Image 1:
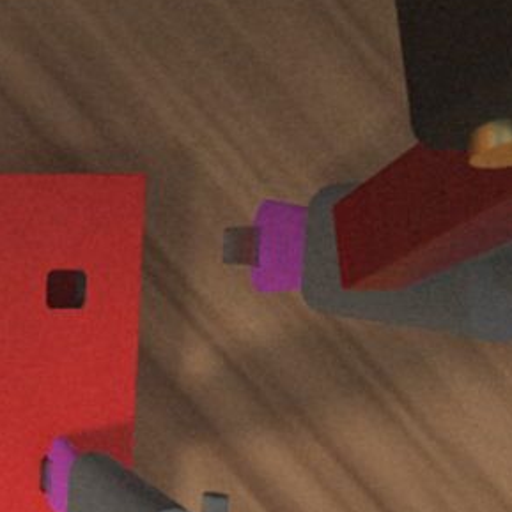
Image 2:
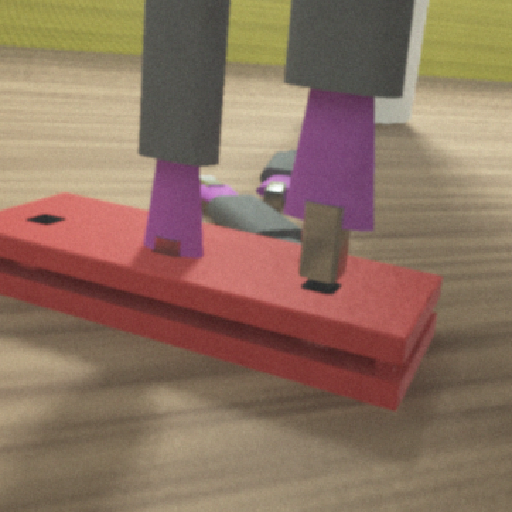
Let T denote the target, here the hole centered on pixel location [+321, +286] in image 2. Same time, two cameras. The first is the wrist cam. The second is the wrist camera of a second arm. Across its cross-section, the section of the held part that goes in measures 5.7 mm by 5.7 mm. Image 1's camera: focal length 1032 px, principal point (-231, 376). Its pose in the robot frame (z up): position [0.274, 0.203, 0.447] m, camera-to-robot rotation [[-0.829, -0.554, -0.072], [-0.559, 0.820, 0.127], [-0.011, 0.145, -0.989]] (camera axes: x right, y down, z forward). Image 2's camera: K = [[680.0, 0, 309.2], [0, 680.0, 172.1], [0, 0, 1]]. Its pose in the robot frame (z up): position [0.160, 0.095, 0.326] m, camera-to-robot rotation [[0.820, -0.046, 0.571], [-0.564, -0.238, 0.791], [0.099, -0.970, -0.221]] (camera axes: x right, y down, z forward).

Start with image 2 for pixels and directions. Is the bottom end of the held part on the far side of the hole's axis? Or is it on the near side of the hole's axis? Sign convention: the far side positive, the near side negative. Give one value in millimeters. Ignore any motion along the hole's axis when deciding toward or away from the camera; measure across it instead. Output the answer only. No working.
-23.8
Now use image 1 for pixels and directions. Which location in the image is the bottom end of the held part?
(240, 245)
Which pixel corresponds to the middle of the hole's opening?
(66, 289)
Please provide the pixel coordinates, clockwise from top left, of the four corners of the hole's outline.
(46, 269), (87, 269), (85, 309), (45, 309)
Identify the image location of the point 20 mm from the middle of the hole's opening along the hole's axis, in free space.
(104, 297)
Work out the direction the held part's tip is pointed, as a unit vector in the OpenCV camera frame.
[0.01, -0.15, 0.99]
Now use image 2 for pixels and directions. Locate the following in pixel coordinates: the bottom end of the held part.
(322, 274)
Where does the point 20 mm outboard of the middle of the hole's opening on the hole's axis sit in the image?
(333, 177)
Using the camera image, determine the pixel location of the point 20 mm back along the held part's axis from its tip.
(337, 135)
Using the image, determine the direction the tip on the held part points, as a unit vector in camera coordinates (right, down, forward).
[-0.10, 0.97, 0.22]
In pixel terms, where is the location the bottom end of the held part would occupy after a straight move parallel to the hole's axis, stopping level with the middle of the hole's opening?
(313, 348)
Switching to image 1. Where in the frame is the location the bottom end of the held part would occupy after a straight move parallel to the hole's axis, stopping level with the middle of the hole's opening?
(209, 243)
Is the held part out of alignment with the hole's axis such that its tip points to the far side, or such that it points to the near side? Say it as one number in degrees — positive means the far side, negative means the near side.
0
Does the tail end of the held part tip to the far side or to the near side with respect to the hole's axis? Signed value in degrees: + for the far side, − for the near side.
0
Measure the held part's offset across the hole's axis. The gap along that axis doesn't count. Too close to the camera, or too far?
Too far.
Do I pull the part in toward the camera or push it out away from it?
Pull it in toward the camera, 21.6 mm.
